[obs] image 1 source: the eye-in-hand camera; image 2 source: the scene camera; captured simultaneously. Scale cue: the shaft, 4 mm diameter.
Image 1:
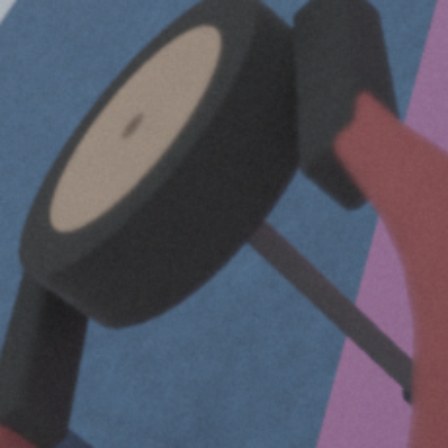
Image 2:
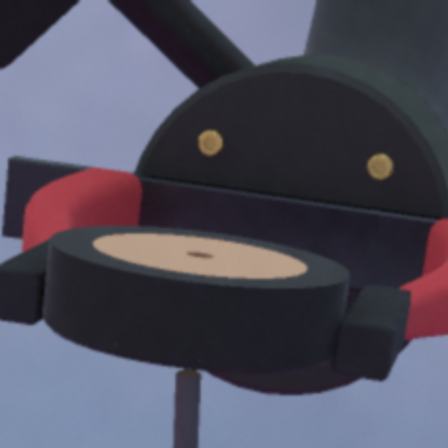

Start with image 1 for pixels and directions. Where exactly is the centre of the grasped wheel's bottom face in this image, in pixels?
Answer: [205, 183]

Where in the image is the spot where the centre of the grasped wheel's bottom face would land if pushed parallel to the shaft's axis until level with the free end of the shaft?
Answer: [233, 210]

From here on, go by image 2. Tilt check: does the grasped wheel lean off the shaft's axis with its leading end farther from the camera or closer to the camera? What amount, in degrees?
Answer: 0 deg

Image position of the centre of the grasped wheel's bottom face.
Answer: [190, 336]

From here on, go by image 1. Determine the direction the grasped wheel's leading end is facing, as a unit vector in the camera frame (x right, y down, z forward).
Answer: [0.73, 0.59, 0.33]

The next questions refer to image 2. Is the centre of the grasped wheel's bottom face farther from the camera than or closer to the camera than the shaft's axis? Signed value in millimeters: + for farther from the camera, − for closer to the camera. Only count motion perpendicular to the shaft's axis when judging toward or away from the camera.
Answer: 0.0

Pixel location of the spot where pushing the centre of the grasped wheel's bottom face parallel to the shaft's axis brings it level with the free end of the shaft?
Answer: [188, 372]

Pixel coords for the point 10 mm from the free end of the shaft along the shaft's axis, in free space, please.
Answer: [191, 307]

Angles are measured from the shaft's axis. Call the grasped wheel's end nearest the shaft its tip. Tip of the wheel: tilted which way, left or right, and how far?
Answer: 5° to the left

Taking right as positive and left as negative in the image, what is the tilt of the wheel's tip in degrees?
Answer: -5°

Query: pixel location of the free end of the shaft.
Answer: [188, 372]

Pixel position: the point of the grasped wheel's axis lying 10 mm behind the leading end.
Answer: [198, 271]

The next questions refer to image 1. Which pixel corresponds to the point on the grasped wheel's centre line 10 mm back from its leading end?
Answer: [147, 138]

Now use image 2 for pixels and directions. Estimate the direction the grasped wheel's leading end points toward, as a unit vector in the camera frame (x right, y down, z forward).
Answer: [-0.11, 0.95, 0.30]

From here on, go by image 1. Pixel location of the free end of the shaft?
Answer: [233, 210]

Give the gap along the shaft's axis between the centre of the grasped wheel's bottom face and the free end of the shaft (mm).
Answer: 5.6 mm

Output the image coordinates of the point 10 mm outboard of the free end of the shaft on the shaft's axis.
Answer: [182, 161]
